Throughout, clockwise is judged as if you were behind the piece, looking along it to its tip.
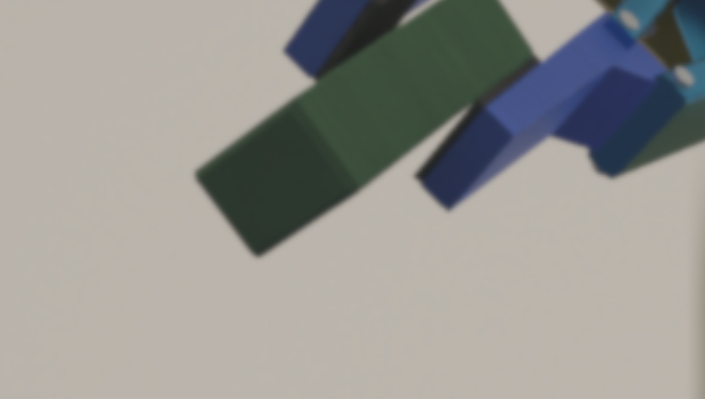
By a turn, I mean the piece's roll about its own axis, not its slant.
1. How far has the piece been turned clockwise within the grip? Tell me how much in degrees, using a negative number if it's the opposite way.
-13
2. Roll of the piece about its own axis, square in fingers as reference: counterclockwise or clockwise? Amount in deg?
counterclockwise, 13°
